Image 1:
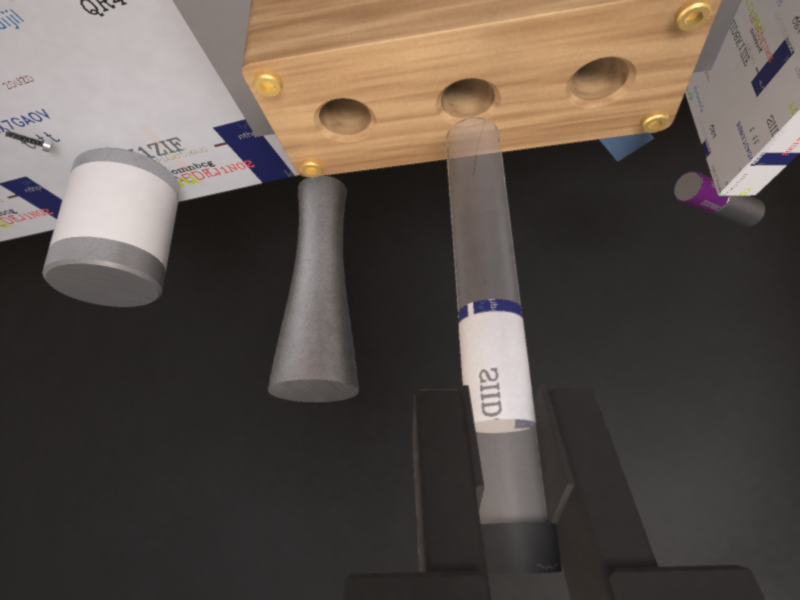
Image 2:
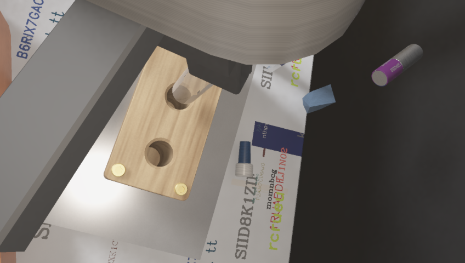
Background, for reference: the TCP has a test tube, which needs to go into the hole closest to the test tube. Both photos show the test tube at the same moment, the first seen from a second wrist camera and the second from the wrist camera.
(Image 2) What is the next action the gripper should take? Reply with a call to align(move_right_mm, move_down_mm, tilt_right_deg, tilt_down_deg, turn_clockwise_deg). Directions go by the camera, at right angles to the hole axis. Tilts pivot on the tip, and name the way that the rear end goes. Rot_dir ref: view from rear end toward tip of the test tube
align(-0.1, 0.2, 0, 0, 0)
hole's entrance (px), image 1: (468, 103)
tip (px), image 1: (472, 134)
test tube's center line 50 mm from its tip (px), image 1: (490, 324)
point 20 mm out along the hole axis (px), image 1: (474, 167)
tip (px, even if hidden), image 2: (184, 92)
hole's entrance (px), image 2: (179, 96)
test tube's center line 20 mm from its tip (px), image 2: (194, 81)
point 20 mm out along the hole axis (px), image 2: (189, 87)
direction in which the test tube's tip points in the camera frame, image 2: [-0.36, 0.13, 0.92]
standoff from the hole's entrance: 10.0 mm
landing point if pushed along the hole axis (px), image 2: (180, 96)
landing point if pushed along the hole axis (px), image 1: (468, 103)

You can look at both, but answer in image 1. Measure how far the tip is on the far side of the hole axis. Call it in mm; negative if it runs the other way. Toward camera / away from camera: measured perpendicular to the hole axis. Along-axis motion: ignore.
0.0

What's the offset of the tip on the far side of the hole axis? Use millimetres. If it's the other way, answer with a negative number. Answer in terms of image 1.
0.0
